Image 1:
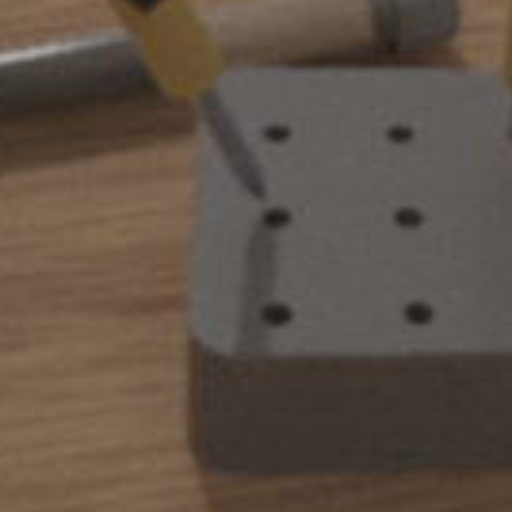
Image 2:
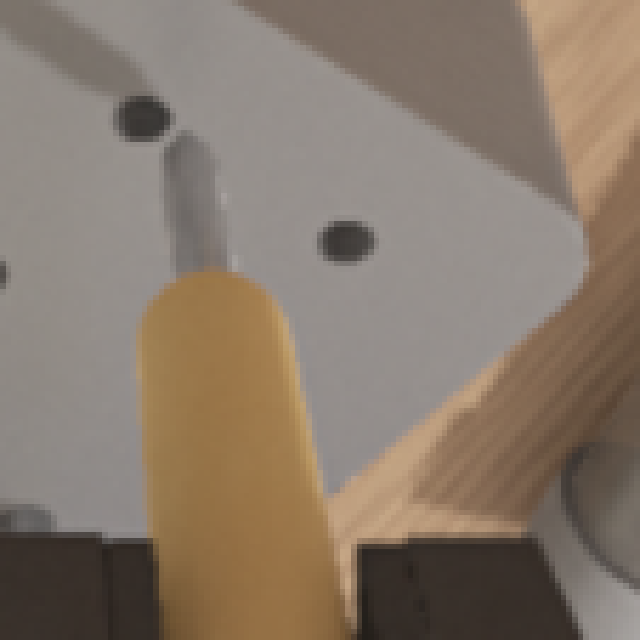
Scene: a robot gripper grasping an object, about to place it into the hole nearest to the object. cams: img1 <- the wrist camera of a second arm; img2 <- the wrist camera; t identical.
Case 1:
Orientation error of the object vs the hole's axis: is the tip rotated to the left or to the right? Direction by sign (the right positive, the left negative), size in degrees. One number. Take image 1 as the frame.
19
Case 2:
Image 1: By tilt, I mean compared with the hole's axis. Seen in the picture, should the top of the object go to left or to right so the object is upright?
right
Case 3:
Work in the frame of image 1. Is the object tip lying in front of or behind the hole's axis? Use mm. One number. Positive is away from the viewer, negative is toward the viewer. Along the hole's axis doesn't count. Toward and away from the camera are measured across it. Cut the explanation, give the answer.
2
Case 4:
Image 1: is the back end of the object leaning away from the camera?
no
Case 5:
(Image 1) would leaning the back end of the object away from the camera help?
yes
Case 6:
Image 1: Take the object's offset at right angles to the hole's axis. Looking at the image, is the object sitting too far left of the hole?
Yes
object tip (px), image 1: (264, 200)
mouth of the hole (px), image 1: (276, 218)
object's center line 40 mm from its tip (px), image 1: (171, 38)
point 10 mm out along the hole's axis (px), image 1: (278, 165)
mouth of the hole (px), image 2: (141, 119)
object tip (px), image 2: (183, 133)
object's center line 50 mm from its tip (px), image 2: (236, 515)
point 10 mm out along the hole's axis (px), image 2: (145, 230)
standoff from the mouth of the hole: 1 mm
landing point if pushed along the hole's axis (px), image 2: (183, 120)
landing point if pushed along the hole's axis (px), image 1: (264, 207)
